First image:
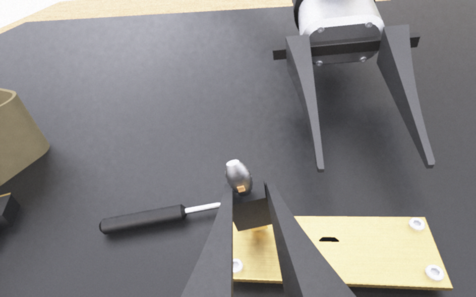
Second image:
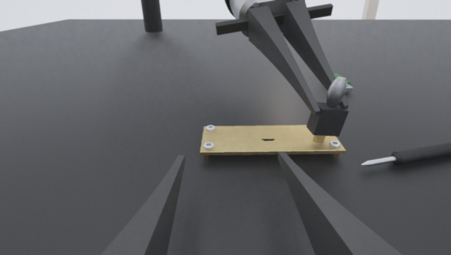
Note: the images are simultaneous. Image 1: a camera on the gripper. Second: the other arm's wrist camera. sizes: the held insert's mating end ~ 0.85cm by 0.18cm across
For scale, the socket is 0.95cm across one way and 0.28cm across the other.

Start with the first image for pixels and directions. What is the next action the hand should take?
Tilt the held insert's top 9° right, pivoting on its tip. Twist it 9° clockwise, as seen from its top. Shift the held insert 33 mm right and 6 mm toward the camera. Then slide it straight in.
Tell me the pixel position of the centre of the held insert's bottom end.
x=259, y=228
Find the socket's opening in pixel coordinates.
x=328, y=239
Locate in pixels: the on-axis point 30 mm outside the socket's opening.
x=331, y=196
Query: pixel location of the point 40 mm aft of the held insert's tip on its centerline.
x=236, y=171
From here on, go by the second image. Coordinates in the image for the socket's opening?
x=268, y=139
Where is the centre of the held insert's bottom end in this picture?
x=318, y=142
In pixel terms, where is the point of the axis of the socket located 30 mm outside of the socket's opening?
x=271, y=99
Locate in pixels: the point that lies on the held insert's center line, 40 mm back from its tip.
x=338, y=86
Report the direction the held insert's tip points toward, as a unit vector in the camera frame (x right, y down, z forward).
[-0.14, 0.87, 0.47]
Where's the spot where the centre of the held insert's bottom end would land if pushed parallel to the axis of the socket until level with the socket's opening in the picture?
x=318, y=142
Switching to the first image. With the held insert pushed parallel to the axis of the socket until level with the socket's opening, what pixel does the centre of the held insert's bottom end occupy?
x=260, y=229
